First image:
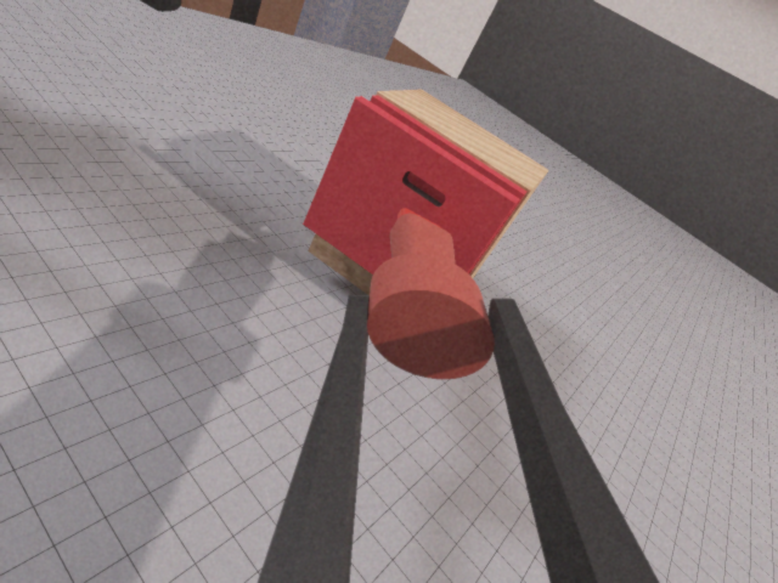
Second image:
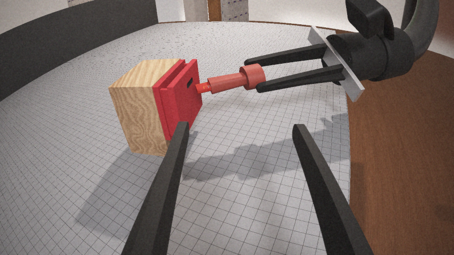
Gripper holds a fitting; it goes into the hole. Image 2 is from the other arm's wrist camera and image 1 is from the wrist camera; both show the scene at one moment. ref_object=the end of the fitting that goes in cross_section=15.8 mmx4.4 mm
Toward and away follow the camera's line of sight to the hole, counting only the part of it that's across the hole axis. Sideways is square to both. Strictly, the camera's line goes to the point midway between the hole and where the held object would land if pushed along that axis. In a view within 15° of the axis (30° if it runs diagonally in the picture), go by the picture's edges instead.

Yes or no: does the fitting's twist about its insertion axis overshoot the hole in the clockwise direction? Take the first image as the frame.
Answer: Yes
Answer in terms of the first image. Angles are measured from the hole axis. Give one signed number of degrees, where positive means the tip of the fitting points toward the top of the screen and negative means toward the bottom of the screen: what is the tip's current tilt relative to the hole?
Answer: 20
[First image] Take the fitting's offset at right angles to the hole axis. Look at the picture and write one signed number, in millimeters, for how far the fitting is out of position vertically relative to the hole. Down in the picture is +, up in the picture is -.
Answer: +8.6 mm
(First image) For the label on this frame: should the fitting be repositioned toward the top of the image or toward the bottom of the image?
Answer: Top
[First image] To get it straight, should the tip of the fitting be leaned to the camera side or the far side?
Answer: Lean it 16° to the camera side.
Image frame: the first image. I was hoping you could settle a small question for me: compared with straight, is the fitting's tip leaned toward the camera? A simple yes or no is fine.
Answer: No
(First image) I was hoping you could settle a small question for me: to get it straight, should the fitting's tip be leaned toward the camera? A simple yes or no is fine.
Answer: Yes
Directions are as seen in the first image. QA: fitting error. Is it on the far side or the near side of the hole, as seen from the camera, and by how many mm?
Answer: Far side, 5.6 mm
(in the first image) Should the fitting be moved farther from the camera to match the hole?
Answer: No
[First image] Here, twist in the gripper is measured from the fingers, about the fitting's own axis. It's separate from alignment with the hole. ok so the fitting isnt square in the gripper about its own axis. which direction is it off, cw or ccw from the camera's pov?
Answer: cw
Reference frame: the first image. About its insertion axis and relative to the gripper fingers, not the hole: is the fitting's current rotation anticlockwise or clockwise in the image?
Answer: clockwise
